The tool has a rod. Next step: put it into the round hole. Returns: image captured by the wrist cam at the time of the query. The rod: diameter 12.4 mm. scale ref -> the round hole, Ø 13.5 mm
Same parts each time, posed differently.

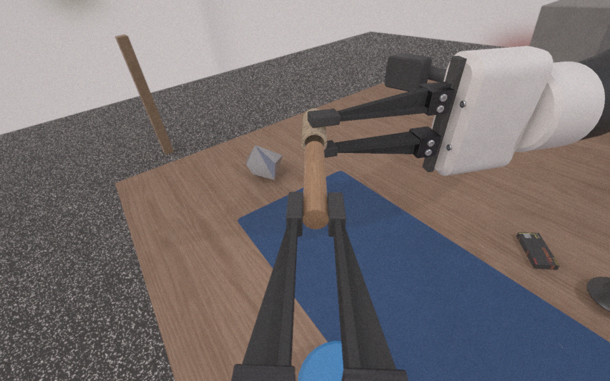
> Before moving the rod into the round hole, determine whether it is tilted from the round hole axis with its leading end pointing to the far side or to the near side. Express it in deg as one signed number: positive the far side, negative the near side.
0
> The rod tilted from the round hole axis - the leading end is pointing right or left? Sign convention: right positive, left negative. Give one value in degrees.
0
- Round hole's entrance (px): [314, 143]
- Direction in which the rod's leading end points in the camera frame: [0.04, -0.59, 0.80]

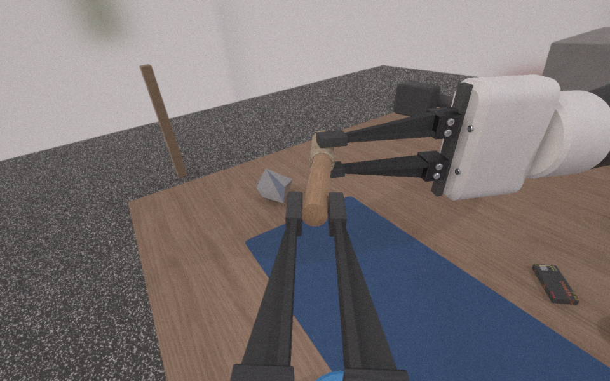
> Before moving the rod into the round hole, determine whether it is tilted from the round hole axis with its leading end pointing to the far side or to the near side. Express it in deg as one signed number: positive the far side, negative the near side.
+5
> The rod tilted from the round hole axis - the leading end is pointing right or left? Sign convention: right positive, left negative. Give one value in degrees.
+2
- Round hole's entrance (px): [321, 163]
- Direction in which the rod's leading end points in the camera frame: [0.13, -0.44, 0.89]

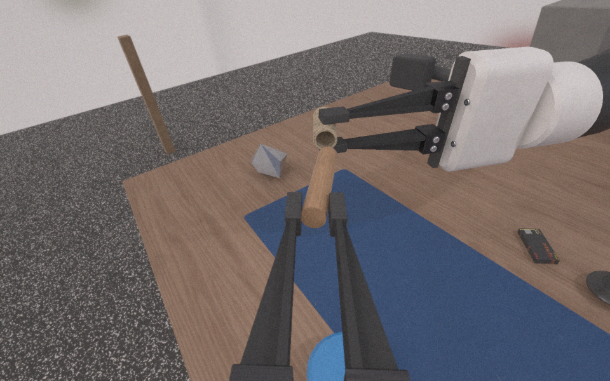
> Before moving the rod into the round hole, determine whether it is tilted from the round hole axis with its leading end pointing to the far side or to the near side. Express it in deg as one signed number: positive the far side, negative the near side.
+5
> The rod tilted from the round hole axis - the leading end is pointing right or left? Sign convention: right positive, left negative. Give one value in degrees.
+8
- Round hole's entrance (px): [325, 140]
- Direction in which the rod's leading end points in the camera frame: [0.19, -0.53, 0.83]

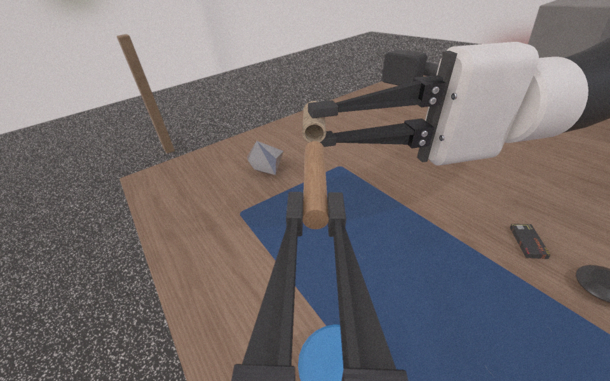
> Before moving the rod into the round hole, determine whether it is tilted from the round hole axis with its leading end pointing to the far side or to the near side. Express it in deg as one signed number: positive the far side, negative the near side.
0
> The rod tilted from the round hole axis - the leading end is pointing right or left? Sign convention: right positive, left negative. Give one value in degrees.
0
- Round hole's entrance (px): [314, 133]
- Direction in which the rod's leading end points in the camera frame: [0.04, -0.59, 0.80]

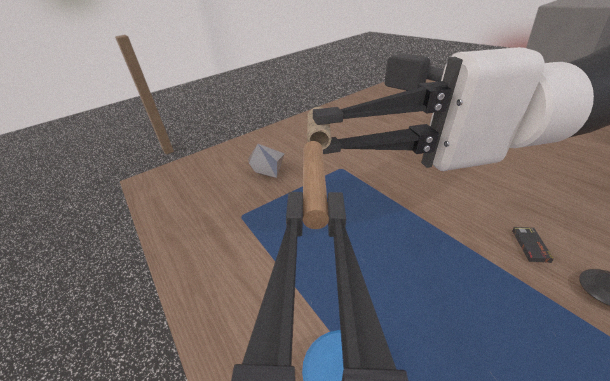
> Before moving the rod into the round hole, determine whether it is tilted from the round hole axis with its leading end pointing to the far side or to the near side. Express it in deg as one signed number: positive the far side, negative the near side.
0
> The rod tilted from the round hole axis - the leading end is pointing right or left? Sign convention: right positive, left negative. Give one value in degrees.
-1
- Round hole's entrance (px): [319, 140]
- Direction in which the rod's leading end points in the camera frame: [0.02, -0.60, 0.80]

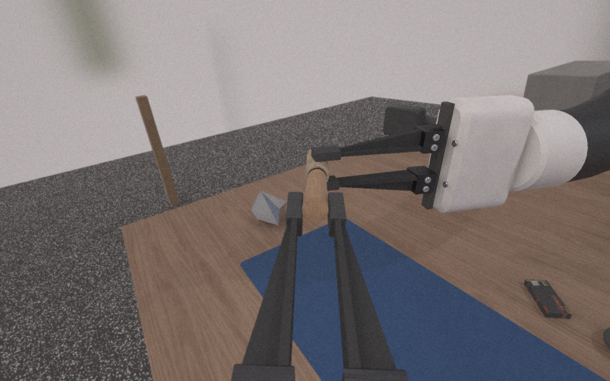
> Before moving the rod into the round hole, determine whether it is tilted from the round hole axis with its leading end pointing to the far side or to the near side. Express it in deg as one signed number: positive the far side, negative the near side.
+12
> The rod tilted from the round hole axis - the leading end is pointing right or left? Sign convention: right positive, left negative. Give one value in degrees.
+1
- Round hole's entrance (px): [317, 176]
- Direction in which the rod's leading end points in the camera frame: [0.08, -0.25, 0.96]

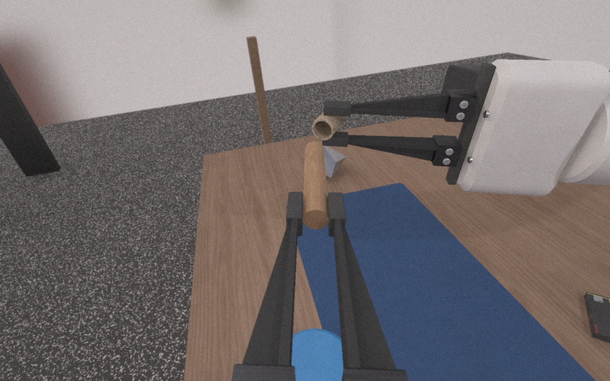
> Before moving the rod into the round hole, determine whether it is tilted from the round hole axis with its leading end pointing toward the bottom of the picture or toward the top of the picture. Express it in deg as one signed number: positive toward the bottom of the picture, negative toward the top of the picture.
-2
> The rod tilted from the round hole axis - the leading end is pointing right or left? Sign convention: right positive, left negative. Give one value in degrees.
-21
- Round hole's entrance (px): [322, 129]
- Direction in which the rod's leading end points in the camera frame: [0.04, -0.59, 0.80]
